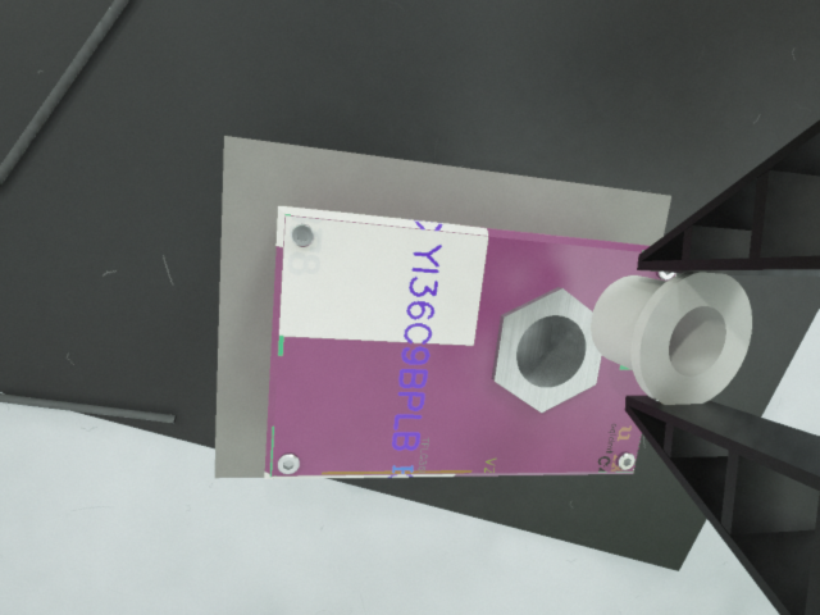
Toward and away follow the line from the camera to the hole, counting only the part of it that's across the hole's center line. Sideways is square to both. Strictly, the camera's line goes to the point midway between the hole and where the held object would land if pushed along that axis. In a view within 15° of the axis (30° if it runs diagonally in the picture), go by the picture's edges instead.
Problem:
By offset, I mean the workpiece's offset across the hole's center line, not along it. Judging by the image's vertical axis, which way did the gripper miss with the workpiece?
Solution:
Up
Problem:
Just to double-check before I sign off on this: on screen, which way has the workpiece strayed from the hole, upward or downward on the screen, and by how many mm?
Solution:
Upward, 14.1 mm
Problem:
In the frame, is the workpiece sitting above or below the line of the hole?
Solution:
Above
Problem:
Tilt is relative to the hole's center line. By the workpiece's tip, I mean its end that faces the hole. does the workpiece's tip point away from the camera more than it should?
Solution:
no
